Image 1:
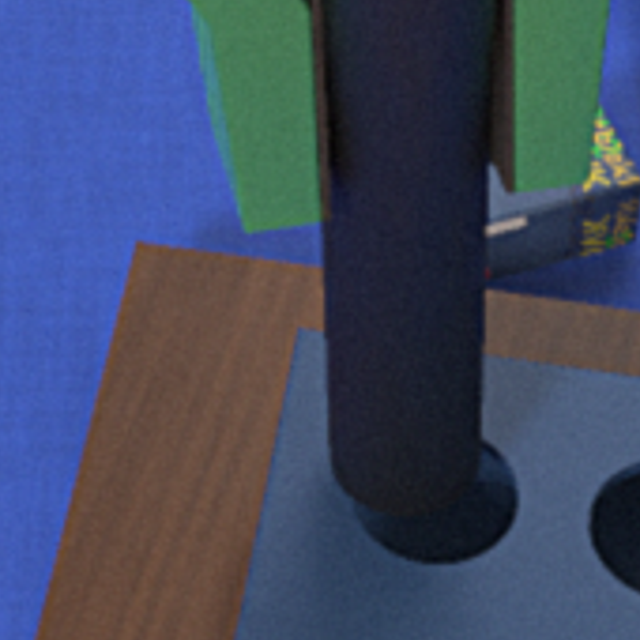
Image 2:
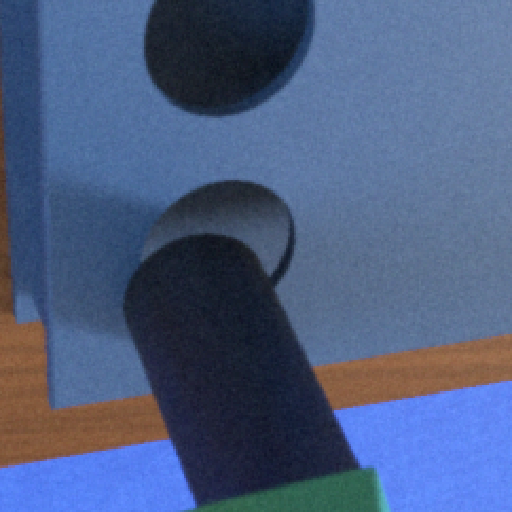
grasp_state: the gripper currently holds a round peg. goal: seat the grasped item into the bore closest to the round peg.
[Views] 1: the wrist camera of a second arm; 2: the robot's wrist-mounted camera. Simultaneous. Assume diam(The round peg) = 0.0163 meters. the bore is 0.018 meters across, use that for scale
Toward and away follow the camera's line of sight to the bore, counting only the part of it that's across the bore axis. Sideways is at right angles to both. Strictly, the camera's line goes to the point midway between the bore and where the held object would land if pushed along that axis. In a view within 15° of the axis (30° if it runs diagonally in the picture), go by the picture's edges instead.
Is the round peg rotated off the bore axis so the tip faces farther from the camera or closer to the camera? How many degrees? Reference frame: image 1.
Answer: Closer, 2 degrees
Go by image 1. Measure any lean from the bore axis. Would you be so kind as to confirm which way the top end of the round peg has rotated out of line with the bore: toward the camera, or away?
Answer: Away
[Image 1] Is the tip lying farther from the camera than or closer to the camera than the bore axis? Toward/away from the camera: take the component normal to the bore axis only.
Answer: Farther
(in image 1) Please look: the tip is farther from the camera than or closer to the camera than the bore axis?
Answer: Farther
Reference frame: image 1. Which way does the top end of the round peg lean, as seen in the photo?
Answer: Left
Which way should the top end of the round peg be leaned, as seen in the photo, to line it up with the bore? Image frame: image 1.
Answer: Right
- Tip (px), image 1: (404, 453)
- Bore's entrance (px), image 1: (435, 493)
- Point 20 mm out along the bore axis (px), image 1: (444, 385)
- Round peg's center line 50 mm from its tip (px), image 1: (404, 139)
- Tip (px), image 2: (194, 296)
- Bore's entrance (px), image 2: (218, 253)
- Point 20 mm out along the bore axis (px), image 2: (278, 358)
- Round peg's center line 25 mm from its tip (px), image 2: (258, 443)
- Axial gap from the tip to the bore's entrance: 1.8 mm
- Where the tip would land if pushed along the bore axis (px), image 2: (189, 287)
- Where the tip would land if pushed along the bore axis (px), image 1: (404, 463)
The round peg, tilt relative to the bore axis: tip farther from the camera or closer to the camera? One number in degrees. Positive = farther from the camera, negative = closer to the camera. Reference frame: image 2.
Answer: -2
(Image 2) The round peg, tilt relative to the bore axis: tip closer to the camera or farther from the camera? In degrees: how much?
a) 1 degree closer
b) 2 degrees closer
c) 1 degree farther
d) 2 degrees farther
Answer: b
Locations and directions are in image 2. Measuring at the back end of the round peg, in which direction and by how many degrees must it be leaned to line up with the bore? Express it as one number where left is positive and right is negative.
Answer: -3°
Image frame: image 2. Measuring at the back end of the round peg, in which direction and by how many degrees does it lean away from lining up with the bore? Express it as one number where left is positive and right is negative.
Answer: +3°
